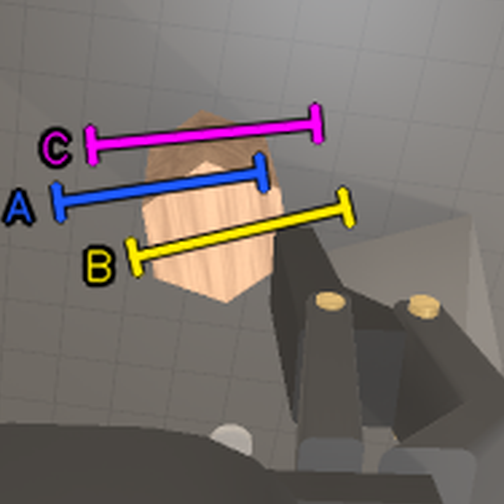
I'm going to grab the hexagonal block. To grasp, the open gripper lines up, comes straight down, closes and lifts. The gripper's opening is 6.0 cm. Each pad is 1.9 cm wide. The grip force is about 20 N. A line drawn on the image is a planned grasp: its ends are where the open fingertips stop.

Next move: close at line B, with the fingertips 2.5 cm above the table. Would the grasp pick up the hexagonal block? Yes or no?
Yes
